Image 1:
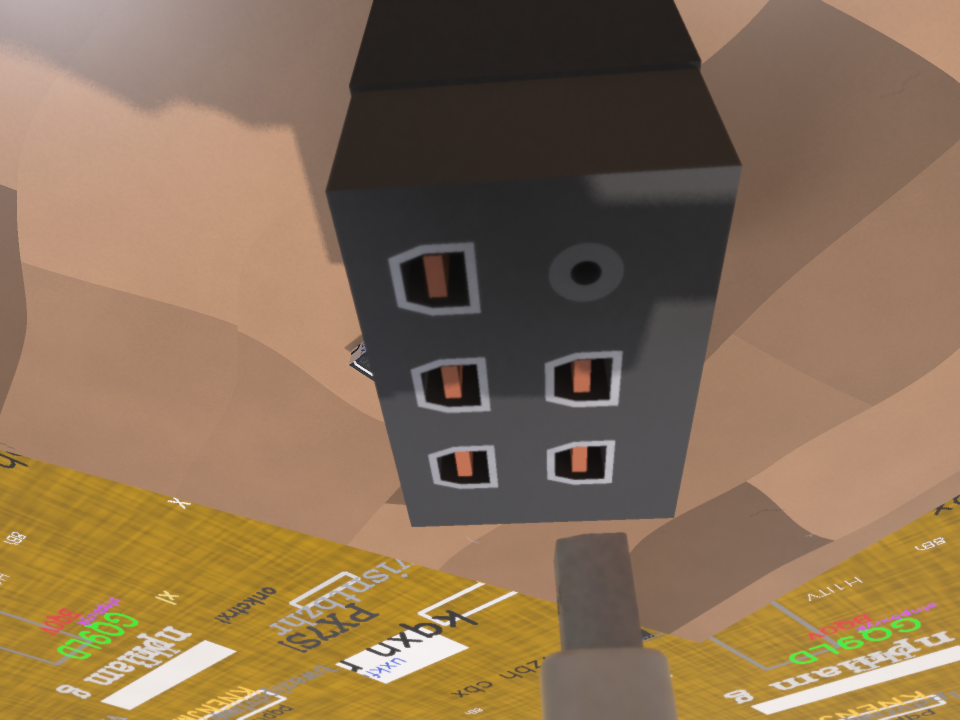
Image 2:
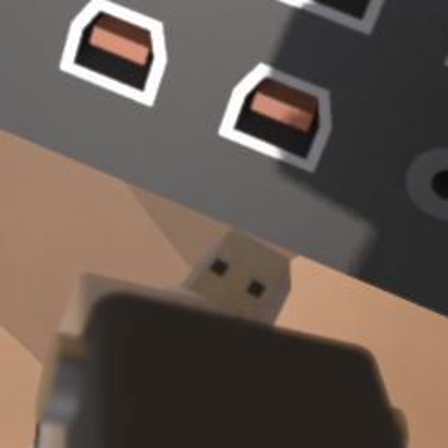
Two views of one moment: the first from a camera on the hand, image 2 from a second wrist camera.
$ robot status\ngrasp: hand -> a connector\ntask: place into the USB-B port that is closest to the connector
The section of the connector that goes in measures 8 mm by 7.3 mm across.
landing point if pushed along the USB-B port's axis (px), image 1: (568, 364)
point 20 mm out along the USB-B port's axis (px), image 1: (597, 502)
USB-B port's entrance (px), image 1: (582, 380)
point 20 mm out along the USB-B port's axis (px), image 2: (231, 222)
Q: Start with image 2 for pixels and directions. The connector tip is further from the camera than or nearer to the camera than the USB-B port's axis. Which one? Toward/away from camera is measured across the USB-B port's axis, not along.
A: nearer
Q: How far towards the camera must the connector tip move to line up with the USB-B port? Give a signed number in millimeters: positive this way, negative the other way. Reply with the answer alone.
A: -2.0
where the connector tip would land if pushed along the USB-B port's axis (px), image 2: (314, 113)
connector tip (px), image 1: (588, 547)
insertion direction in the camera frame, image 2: [0.30, -0.44, 0.85]
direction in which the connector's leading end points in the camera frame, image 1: [-0.02, -0.80, 0.60]
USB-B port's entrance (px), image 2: (280, 115)
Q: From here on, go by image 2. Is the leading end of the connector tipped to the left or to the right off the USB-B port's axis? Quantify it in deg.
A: 8° right
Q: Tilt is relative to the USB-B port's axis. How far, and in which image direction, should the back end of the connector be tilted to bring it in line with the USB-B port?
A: 8° to the right
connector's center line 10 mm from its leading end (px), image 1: (599, 641)
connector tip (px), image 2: (249, 270)
